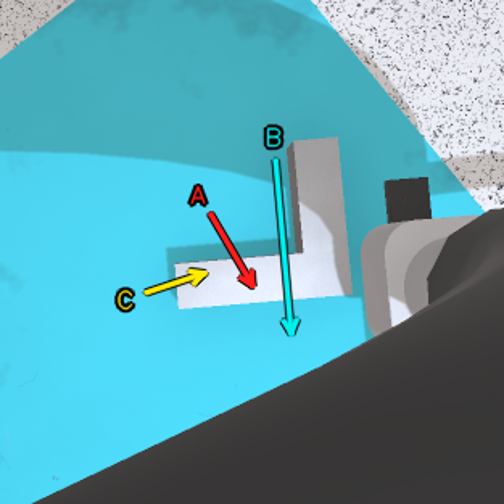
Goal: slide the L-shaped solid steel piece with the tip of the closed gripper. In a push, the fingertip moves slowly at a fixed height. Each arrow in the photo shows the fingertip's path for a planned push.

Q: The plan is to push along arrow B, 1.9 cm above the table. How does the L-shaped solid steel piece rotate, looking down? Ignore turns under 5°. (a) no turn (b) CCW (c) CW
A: a
